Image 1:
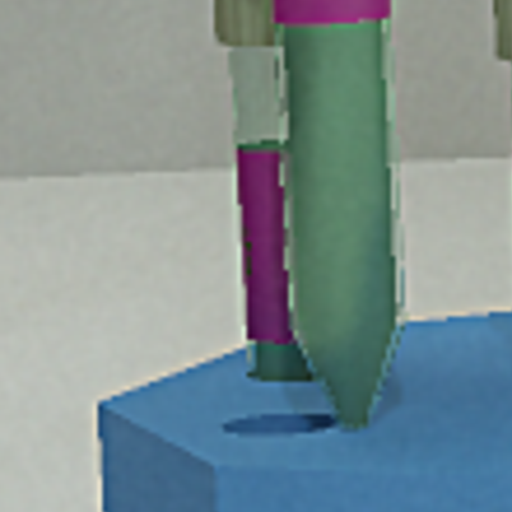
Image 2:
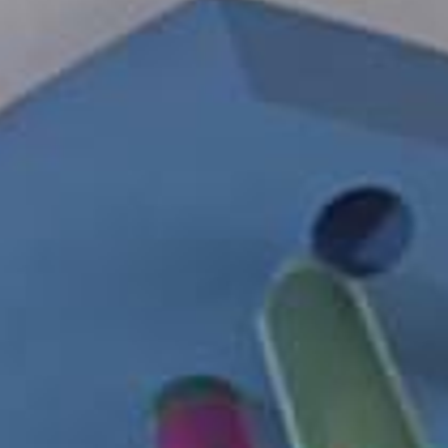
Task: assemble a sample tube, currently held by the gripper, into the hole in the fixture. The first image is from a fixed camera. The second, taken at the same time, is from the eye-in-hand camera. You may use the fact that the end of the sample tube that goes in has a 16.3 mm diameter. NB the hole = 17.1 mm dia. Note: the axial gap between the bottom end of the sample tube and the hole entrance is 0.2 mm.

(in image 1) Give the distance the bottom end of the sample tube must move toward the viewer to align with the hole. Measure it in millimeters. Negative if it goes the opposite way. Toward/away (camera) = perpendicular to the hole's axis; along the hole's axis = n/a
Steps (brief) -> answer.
Image 1: leading end at x=354, y=427, hole at x=281, y=424
Image 2: leading end at x=293, y=263, hole at x=363, y=233
Let g be the gap along the axis, d the offset away from image 1's camera, and s the offset to the right in image 1
s ≈ 10.2 mm
In image 1 it looks -1.0 mm out along the axis: 0.98 g + 0.18 d = -1.0
In image 2 it looks -0.5 mm out along the axis: 0.54 g + 0.73 d + 0.41 s = -0.5
Solving: g = 0.2 mm, d = -6.5 mm
Answer: -6.5
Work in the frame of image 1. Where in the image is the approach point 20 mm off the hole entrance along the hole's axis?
x=273, y=285
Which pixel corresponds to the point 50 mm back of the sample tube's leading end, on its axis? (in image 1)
x=335, y=74
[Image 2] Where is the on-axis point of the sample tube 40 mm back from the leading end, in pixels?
x=348, y=416
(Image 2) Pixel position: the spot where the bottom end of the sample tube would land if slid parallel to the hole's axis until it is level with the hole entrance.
x=293, y=262
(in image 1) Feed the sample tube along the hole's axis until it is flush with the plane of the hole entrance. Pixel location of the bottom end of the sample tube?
x=354, y=428
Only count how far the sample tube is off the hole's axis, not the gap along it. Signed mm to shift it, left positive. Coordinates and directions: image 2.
-12.1 mm
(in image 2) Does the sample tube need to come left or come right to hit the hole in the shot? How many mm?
Right, 12.1 mm
